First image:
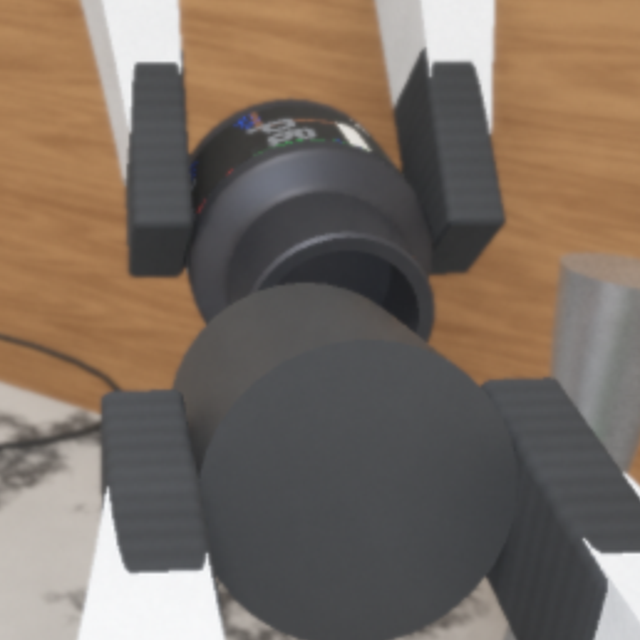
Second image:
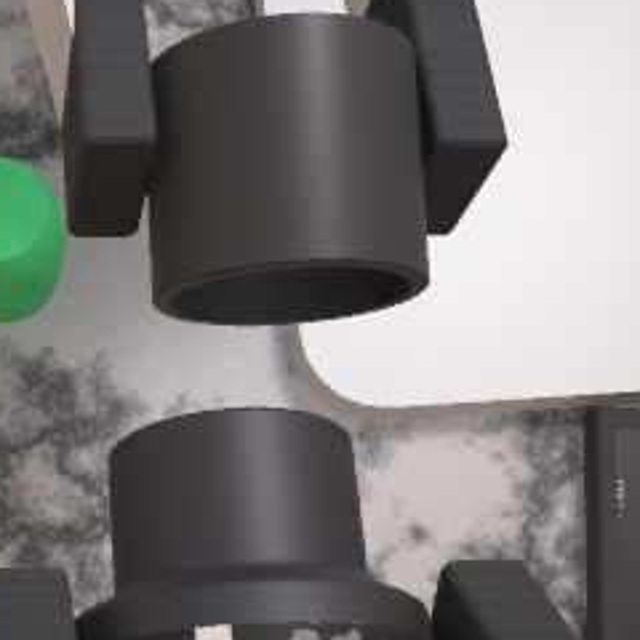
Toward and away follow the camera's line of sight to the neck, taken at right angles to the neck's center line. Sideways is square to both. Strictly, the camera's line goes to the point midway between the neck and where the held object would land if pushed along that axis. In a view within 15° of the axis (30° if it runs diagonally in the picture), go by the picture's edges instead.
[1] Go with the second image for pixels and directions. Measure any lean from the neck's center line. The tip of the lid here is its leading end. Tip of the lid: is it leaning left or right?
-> Left.
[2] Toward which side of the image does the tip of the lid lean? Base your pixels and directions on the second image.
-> Left
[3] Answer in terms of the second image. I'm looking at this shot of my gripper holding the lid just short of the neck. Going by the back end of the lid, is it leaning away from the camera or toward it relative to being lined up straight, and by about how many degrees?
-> Toward the camera, 13°
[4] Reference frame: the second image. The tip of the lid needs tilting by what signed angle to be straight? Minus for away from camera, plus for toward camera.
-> +13°
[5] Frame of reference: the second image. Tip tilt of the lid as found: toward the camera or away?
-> As found, the tip is tilted 13° away from the camera.
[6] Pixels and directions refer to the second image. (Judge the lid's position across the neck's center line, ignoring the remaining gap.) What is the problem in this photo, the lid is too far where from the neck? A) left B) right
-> B
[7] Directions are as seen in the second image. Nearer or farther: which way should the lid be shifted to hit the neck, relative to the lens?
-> Nearer
